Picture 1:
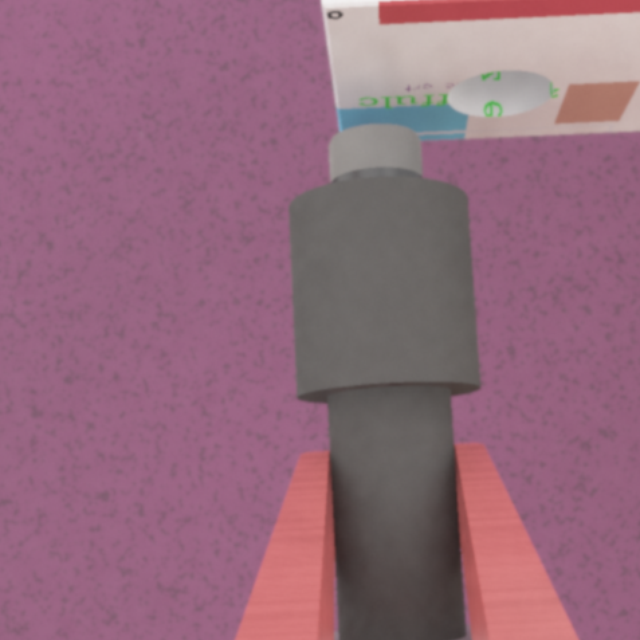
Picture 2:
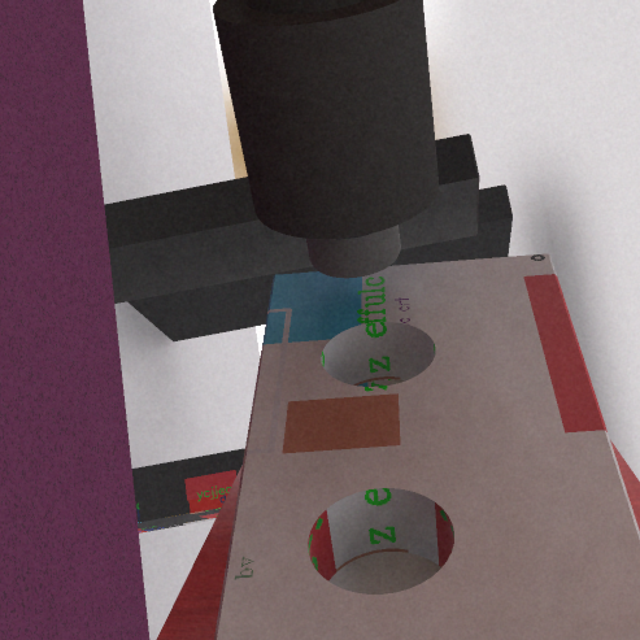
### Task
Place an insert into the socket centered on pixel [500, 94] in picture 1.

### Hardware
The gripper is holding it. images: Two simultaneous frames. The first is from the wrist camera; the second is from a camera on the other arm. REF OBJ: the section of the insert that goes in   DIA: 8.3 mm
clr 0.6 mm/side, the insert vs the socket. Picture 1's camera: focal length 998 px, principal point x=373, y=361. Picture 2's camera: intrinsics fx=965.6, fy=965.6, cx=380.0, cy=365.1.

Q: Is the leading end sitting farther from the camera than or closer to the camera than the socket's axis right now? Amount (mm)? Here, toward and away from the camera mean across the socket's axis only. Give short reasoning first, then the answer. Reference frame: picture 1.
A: Picture 1: leading end at x=374, y=140, socket at x=500, y=94
Picture 2: leading end at x=355, y=255, socket at x=378, y=352
Let g be the gap along the axis, d the offset away from picture 1's camera, and s the offset to the right in picture 1
s ≈ -11.5 mm
In picture 1 it looks 2.9 mm out along the axis: 0.91 g + 0.41 d + 0.03 s = 2.9
In picture 2 it looks -1.1 mm across the axis (right is positive): -1.0 d + 0.01 s = -1.1
Solving: g = 3.1 mm, d = 1.0 mm
So: farther, 1.0 mm
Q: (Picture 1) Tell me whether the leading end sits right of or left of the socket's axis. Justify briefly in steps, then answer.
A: Leading end at x=374, y=140, socket at x=500, y=94
Gap along the axis ≈ 3.1 mm
Pushed straight in, it lands at x=373, y=108
Its miss has a component of 128.0 px left
Scale that way ≈ 11.1 px/mm
Offset = 128.0 / 11.1 = 11.5 mm
So: left
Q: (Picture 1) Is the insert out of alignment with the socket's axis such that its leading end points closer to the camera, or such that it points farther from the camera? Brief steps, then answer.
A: If it were straight, the insert would be seen about 68° from end-on
It's seen about 69° from end-on
Its back end leans 69 - 68 = 1° farther from the camera, so its leading end points closer to the camera
So: closer
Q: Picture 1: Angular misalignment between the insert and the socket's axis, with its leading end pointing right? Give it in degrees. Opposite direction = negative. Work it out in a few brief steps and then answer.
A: Leading end at x=374, y=140
30 mm back along its center line: x=393, y=472
If it were straight, that would be at x=387, y=471
The difference has a component of 4.6 px right
At about 11.59 px/mm, that's 4.6 / 11.59 = 0.4 mm
Its back end leans asin(0.4 / 30) = 1° that way, so its leading end points left
So: -1
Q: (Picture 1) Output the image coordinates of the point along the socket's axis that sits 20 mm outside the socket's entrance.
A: x=514, y=312
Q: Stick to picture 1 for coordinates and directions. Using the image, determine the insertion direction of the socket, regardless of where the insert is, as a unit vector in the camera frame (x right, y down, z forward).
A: [-0.04, -0.98, 0.17]
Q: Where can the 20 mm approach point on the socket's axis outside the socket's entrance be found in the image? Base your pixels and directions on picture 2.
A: x=354, y=120
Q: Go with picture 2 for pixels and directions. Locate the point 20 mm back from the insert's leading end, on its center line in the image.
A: x=322, y=33
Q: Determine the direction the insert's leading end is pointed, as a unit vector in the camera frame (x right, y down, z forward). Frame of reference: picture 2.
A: [0.11, 0.81, 0.58]
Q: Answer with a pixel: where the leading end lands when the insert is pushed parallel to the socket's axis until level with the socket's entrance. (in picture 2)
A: x=359, y=284
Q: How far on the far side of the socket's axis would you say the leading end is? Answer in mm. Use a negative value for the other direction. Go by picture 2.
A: 11.5
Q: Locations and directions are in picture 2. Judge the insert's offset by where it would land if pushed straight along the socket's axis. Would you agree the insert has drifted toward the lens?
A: No
